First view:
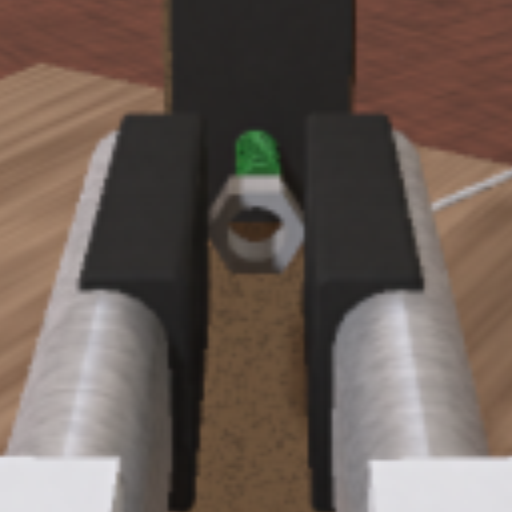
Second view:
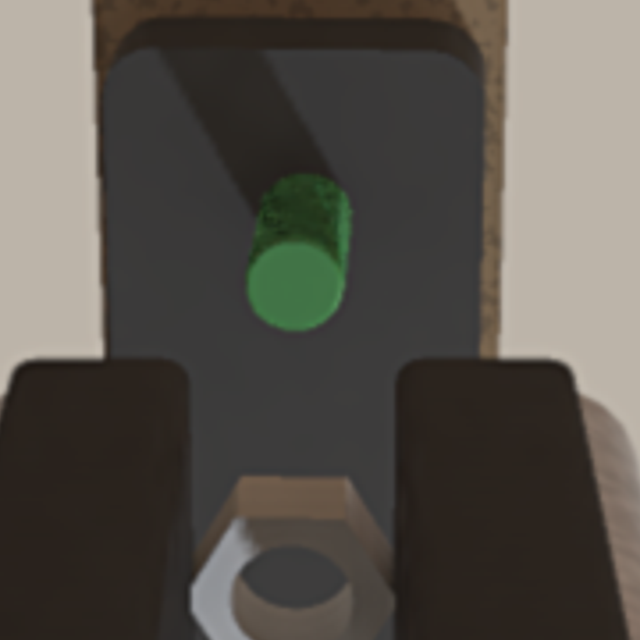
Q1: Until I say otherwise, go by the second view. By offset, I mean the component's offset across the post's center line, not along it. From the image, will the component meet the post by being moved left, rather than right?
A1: Yes

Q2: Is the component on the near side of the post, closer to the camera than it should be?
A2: No

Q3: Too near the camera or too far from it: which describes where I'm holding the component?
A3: Too far from it.

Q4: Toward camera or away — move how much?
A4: 6.2 mm toward the camera.
